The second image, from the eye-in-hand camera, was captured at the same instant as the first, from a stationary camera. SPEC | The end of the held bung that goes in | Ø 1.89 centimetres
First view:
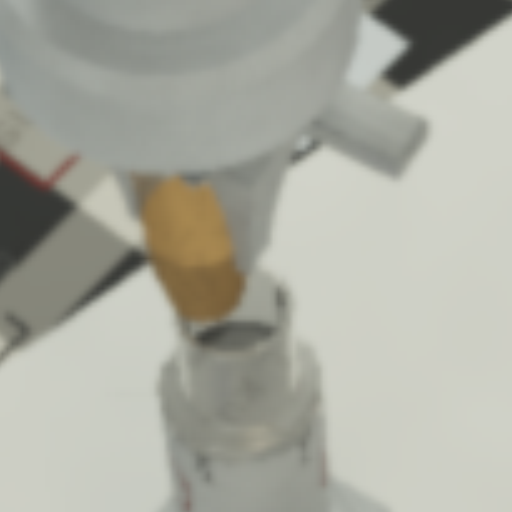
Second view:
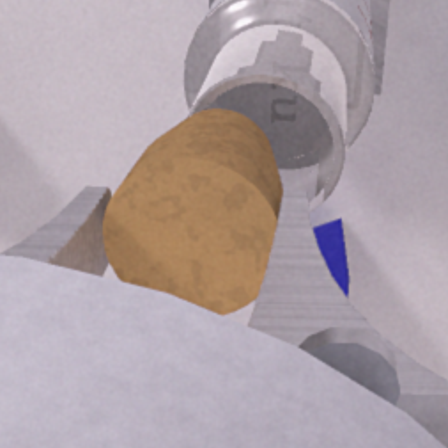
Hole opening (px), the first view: (232, 306)
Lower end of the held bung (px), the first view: (205, 289)
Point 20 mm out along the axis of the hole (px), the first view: (226, 249)
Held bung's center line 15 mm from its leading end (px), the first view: (200, 246)
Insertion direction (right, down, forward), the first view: [0.01, 0.43, 0.90]
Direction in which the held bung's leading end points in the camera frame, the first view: [0.01, 0.43, 0.90]
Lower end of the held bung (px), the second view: (220, 159)
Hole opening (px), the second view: (263, 152)
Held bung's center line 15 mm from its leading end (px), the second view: (204, 206)
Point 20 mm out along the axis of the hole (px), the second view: (248, 215)
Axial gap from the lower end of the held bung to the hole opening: 2.1 mm
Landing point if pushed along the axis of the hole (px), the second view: (222, 154)
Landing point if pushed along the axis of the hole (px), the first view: (205, 295)
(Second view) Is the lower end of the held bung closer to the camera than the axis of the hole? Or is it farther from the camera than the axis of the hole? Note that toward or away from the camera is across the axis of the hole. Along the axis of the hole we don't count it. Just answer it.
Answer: Farther
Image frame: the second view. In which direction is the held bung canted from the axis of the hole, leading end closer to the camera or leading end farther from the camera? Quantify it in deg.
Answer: 0.0°
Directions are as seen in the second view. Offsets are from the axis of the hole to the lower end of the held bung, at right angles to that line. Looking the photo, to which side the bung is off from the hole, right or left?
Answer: Left
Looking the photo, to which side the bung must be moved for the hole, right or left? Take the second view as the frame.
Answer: Right
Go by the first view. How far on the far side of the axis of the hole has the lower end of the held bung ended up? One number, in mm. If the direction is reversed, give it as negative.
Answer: 3.0
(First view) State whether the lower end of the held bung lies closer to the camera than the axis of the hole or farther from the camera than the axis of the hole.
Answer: Farther
